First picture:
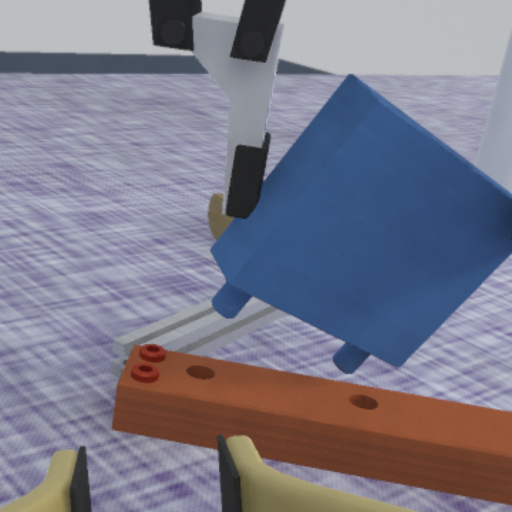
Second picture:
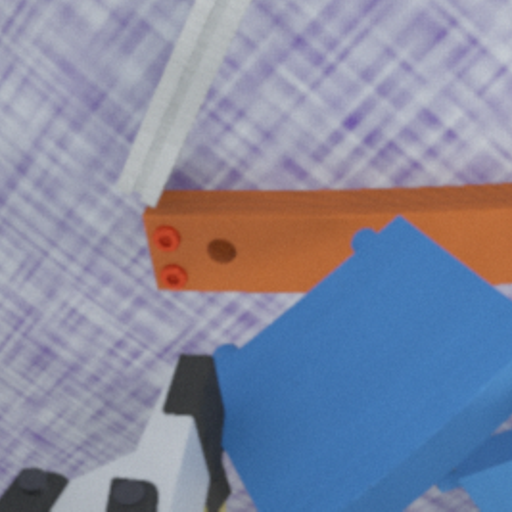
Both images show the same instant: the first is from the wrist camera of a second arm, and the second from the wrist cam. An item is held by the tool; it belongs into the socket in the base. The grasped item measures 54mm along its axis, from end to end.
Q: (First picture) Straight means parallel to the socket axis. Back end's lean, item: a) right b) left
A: a

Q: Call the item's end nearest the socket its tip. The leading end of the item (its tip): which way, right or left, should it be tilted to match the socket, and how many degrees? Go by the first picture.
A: Right, 28°

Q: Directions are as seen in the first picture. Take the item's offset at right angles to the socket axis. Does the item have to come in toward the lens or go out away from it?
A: out

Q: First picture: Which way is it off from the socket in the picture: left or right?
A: Left

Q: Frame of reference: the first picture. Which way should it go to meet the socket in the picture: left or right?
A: Right

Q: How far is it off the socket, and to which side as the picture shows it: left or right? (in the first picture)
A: 1.5 mm to the left
